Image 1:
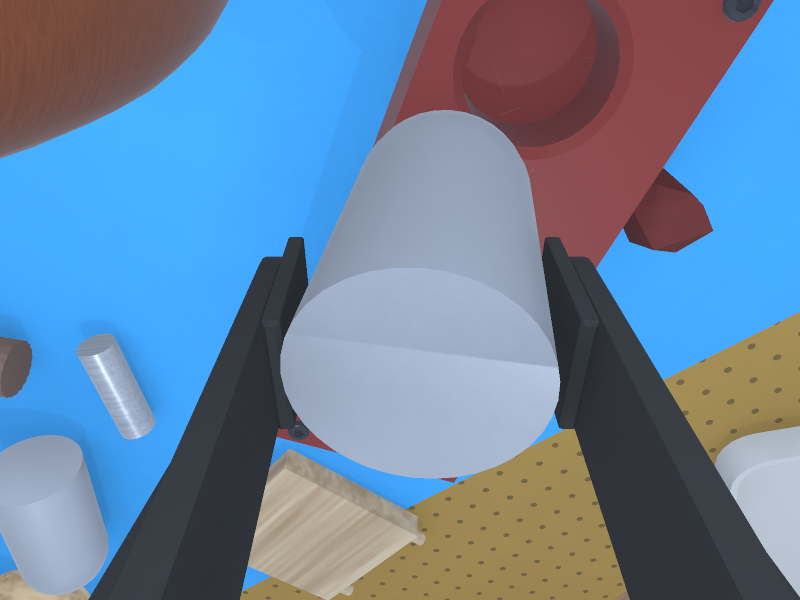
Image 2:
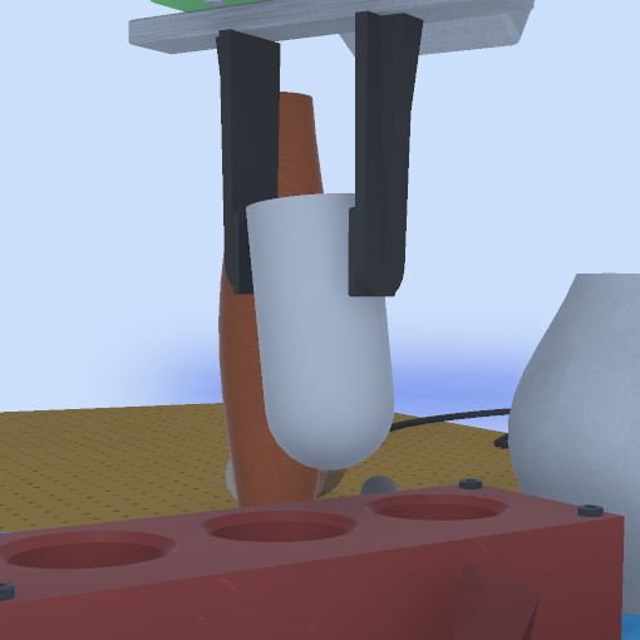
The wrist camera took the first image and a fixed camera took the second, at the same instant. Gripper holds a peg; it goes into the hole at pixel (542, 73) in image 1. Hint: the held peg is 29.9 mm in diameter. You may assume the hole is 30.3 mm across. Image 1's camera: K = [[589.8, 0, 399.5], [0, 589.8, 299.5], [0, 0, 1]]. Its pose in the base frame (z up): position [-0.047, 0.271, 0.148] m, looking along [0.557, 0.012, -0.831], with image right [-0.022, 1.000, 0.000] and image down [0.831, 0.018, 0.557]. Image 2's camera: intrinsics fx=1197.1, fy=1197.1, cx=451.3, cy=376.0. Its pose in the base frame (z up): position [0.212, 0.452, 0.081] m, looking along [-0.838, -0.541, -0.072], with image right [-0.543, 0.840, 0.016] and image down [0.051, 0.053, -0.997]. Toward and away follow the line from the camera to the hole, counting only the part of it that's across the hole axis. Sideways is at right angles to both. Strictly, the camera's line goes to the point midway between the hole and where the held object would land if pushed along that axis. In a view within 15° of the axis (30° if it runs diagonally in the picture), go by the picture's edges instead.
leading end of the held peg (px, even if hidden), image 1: (447, 168)
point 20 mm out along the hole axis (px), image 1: (566, 102)
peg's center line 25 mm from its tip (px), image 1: (438, 228)
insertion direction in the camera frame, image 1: [0.00, -0.56, 0.83]
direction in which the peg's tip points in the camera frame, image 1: [0.12, -0.56, 0.82]
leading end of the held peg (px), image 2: (336, 468)
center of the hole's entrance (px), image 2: (437, 506)
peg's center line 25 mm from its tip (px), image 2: (326, 361)
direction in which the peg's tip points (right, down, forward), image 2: [0.09, 1.00, 0.02]
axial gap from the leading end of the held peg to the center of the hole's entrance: 9.2 mm
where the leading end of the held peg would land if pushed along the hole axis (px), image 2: (335, 507)
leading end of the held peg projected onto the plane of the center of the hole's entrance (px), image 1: (444, 152)

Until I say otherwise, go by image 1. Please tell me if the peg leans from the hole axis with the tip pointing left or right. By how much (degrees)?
6° right

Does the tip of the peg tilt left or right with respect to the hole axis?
right

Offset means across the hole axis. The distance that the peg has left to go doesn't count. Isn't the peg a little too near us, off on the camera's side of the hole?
No

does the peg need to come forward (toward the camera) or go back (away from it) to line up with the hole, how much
forward, 5.3 mm

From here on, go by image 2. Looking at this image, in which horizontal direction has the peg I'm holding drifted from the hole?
To the left.

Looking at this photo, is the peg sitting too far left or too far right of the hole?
It's sitting too far left.

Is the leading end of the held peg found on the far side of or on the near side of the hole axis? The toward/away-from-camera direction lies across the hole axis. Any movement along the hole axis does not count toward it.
near side

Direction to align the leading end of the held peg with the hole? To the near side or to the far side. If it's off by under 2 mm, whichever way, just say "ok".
far side
